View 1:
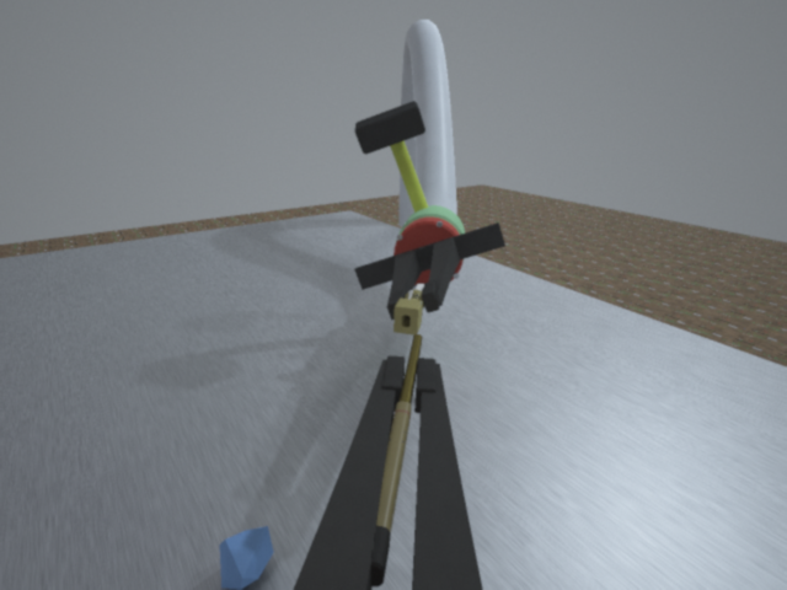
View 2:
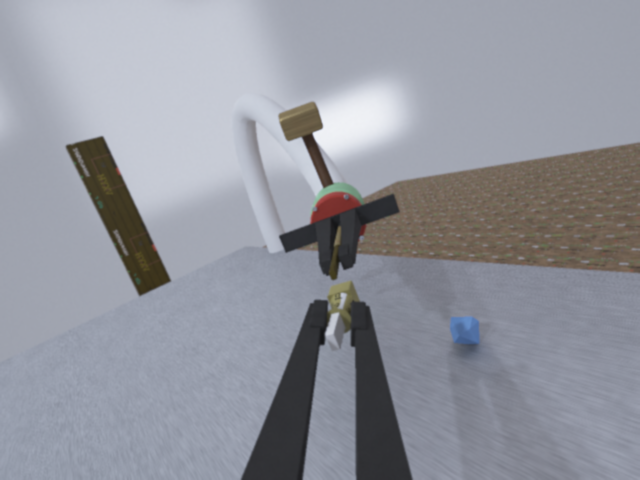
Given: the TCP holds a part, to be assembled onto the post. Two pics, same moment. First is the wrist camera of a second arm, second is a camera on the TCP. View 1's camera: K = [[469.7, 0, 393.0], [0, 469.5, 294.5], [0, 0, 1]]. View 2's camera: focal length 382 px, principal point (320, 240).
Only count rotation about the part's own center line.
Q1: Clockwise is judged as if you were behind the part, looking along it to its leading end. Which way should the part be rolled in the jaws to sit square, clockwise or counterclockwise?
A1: Clockwise
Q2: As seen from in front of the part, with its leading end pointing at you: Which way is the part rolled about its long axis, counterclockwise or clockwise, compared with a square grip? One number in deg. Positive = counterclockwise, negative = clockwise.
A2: -22
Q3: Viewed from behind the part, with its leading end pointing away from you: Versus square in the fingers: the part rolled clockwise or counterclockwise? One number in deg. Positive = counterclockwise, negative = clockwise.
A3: 22
